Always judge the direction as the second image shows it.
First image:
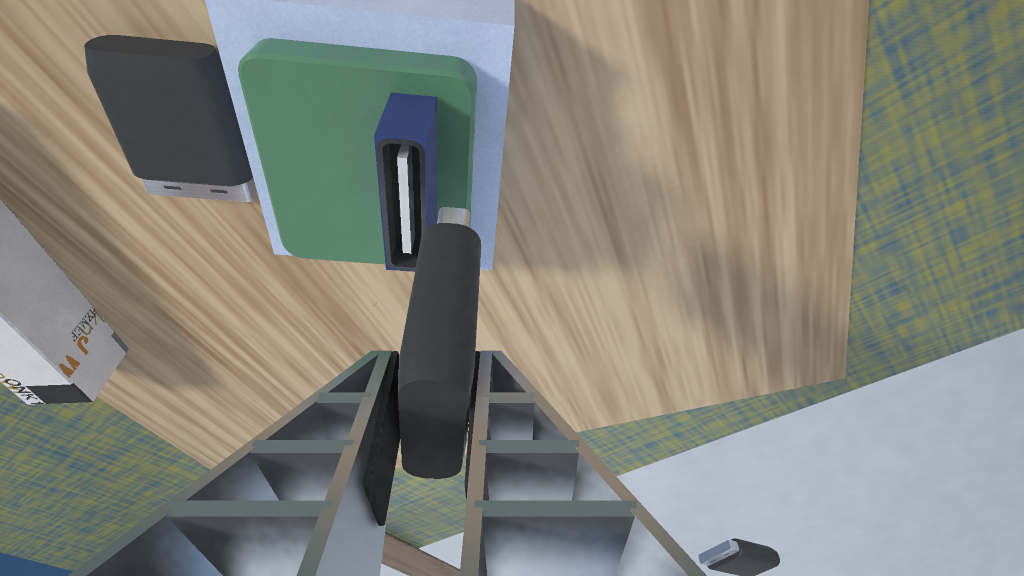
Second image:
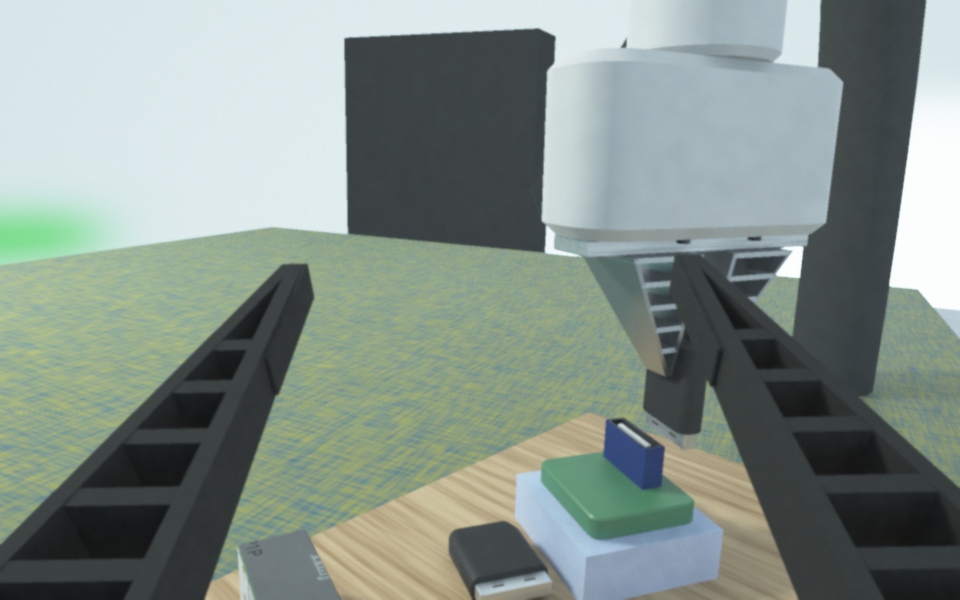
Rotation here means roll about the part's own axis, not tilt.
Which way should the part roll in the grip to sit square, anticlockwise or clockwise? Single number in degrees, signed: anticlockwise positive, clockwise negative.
7

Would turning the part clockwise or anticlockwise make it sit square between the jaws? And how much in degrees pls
7 degrees anticlockwise
